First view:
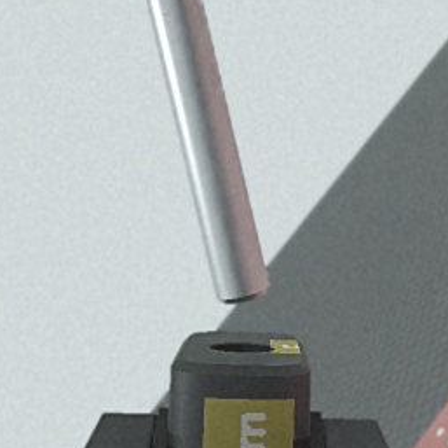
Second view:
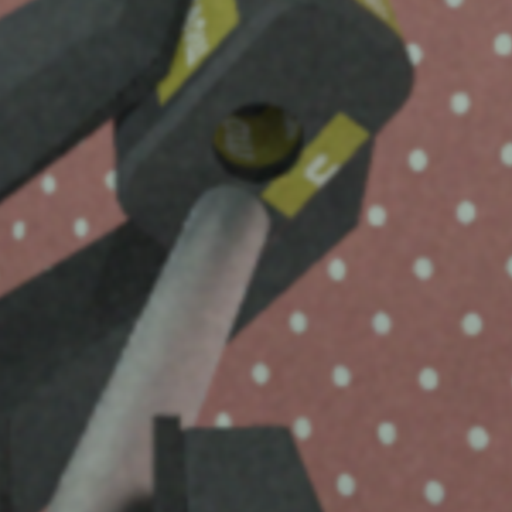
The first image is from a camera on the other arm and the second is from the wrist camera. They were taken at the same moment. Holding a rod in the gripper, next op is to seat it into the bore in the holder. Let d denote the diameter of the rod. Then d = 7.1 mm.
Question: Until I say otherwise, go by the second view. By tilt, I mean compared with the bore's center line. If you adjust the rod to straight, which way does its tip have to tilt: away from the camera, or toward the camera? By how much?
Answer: Toward the camera, 8 degrees

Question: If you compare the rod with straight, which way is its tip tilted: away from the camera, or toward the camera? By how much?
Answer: Away from the camera, 8 degrees

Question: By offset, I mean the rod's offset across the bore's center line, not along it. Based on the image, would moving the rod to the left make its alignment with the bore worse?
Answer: Yes

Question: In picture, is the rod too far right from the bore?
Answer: No

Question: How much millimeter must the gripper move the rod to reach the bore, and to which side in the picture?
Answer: 3.6 mm to the right

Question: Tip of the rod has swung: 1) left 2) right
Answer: 2

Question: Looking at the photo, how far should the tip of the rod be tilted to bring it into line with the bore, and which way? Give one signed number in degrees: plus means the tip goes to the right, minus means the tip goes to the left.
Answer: -13°

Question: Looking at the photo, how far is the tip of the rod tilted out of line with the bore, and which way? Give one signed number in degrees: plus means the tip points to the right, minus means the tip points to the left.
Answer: 13°

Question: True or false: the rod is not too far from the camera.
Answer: False

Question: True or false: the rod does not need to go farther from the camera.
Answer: True
